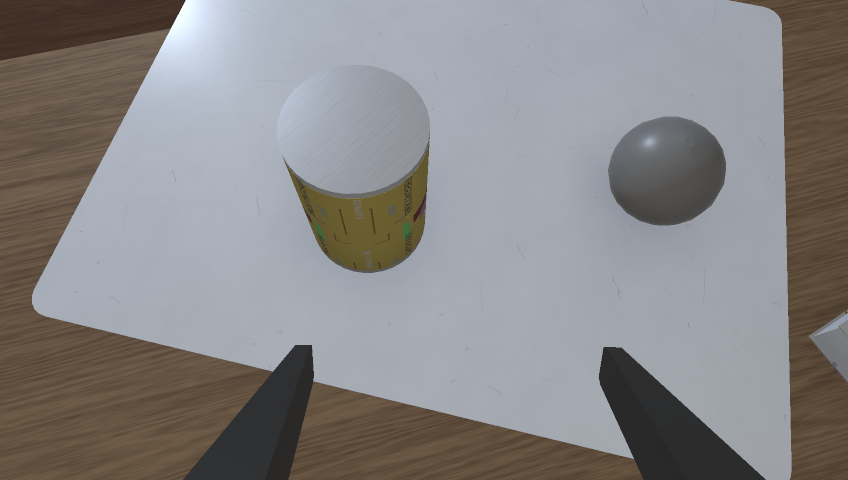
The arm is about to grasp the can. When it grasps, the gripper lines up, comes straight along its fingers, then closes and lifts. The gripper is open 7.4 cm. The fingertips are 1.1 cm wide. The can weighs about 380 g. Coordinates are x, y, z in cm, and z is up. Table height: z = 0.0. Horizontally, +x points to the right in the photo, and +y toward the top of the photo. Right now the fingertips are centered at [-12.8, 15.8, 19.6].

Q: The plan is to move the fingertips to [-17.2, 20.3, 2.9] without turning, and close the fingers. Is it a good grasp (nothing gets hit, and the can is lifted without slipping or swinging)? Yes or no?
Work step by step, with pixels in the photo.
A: Open fingertips: [287, 334] and [420, 335]
Their height above the table: 2.9 cm
Way in: clear.
Between the pads: nothing. They close 6.1 cm to the side of it.
Answer: No

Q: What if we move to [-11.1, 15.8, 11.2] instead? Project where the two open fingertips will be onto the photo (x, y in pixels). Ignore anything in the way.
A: [390, 400] and [576, 401]

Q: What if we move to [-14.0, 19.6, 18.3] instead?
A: [286, 240] and [531, 243]

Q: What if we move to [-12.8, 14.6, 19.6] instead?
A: [309, 406] and [606, 408]

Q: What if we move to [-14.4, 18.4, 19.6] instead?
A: [258, 264] and [528, 267]

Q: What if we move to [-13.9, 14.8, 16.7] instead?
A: [288, 413] and [537, 414]

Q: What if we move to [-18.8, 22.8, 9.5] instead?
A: [230, 248] and [388, 249]
